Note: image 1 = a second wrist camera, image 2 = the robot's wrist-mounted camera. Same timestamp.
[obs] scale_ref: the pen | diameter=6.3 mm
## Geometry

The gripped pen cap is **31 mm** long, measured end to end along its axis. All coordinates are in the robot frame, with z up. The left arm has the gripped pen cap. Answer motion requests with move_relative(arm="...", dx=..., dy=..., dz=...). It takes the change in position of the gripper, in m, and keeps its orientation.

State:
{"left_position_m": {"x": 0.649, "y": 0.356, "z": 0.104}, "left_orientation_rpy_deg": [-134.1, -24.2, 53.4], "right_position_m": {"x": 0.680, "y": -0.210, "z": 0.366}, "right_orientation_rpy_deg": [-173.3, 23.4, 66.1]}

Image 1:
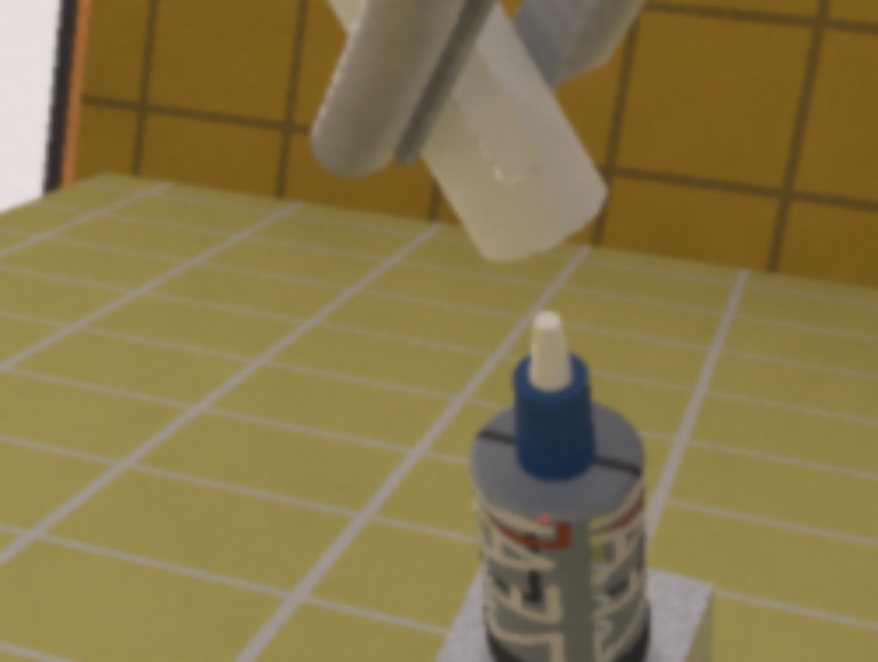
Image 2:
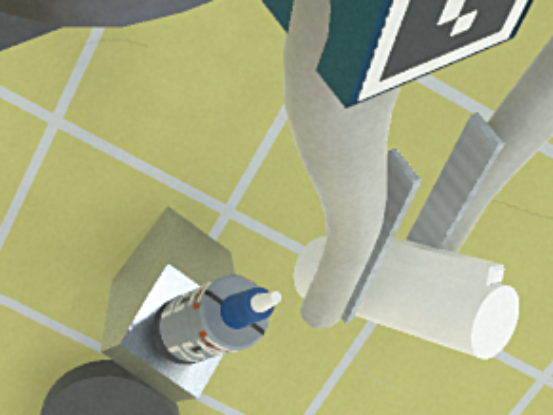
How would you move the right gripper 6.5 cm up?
move_relative(arm="right", dx=0.000, dy=0.000, dz=0.065)
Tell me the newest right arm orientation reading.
[-173.3, 23.4, 66.1]
